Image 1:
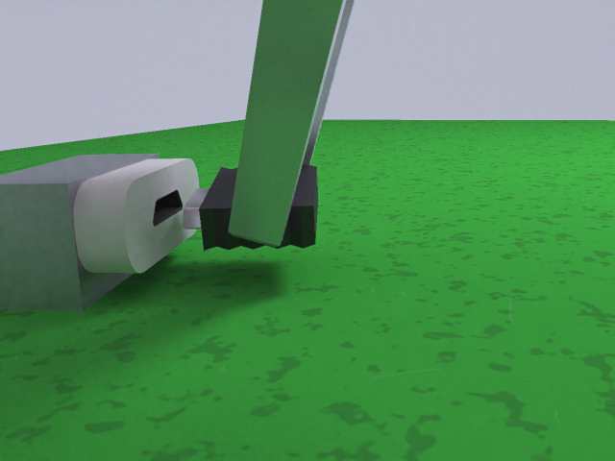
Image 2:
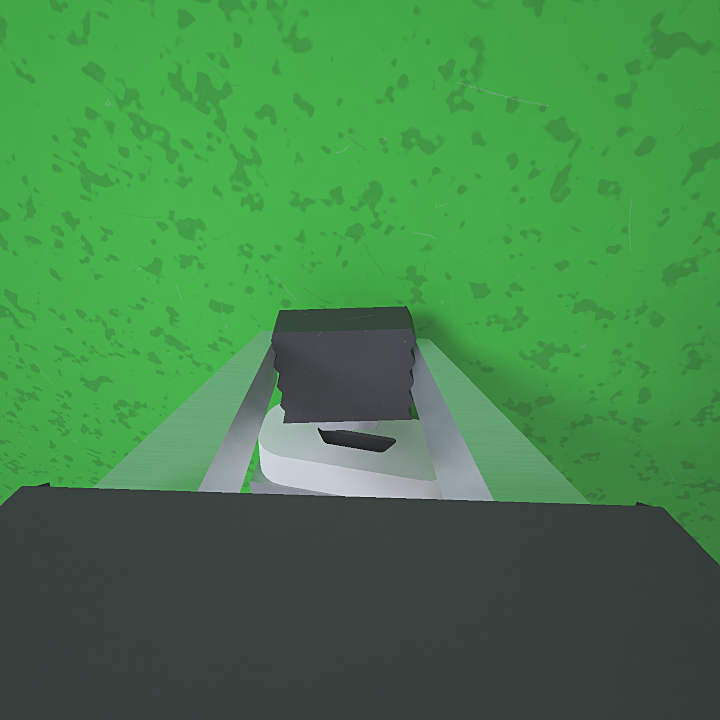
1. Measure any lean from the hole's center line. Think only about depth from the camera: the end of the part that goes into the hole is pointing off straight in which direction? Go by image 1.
Toward the camera
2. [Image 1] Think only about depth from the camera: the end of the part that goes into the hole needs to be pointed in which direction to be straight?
Away from the camera
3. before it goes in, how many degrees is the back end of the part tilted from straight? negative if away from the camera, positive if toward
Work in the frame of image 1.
-5°
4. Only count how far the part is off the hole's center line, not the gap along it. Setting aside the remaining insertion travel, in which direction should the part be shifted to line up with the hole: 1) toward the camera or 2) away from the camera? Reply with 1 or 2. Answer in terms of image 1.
1
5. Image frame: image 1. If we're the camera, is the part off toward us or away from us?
away from us
